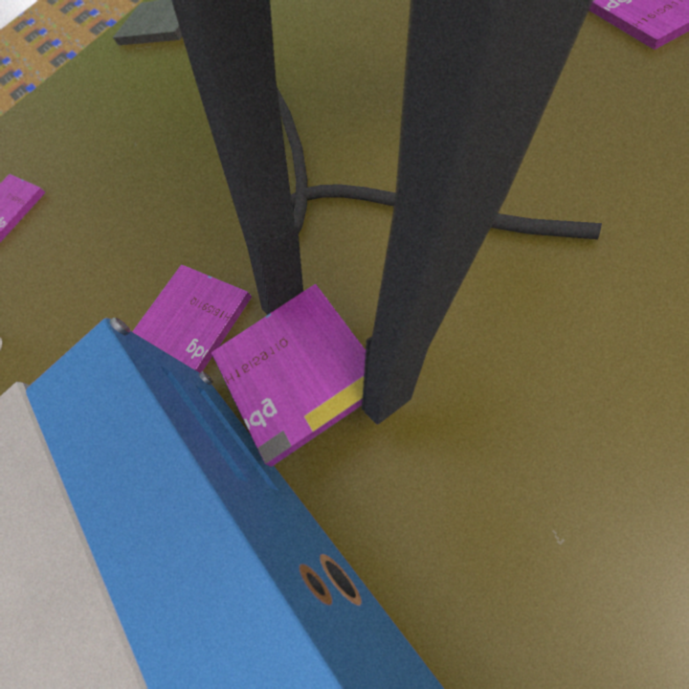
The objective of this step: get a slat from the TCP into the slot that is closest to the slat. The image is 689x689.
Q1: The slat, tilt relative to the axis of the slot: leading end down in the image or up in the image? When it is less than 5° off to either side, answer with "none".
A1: Up
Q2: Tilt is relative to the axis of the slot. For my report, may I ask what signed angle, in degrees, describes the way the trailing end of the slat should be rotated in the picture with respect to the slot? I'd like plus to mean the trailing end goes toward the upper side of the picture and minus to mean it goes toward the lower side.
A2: +10°
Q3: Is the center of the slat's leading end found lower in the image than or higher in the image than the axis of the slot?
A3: Higher
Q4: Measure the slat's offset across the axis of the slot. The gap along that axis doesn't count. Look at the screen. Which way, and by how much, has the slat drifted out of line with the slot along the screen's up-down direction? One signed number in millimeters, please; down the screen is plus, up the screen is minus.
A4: -6.0 mm
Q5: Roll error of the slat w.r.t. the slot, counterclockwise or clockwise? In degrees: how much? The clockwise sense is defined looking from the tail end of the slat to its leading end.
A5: 0°
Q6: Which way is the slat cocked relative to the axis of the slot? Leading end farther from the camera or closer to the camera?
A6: Farther
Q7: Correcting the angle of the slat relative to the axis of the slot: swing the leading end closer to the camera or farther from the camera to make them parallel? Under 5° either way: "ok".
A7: ok
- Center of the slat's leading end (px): (238, 405)
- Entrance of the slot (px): (233, 433)
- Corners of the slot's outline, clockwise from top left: (194, 384), (203, 389), (278, 490), (270, 488)
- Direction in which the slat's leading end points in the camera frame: [-0.83, 0.56, -0.05]
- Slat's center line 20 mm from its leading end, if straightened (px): (279, 366)
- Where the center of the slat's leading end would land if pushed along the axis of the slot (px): (221, 422)
